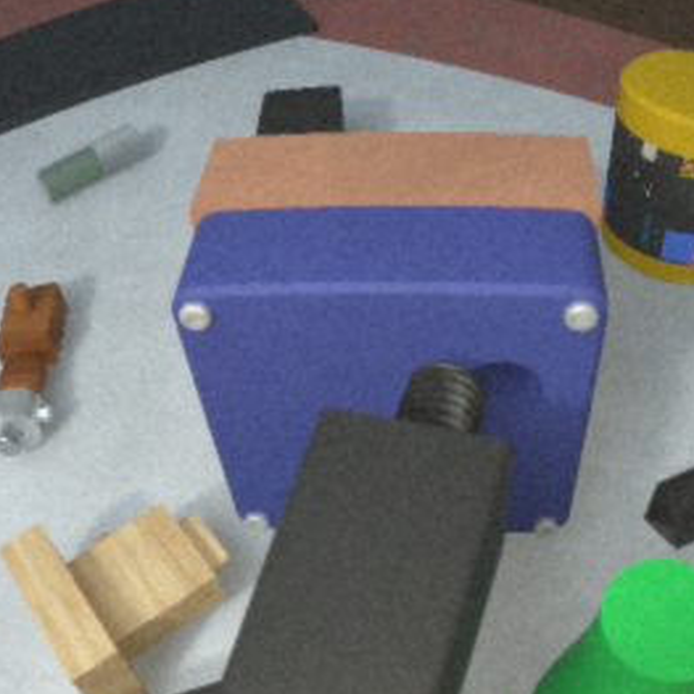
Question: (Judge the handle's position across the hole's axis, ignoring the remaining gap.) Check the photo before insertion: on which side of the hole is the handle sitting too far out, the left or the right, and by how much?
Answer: The left, 10 mm
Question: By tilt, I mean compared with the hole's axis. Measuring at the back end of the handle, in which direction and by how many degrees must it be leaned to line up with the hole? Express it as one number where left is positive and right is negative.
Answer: -13°
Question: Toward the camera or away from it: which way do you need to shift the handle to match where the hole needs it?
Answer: Away
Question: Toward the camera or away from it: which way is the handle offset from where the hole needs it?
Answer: Toward
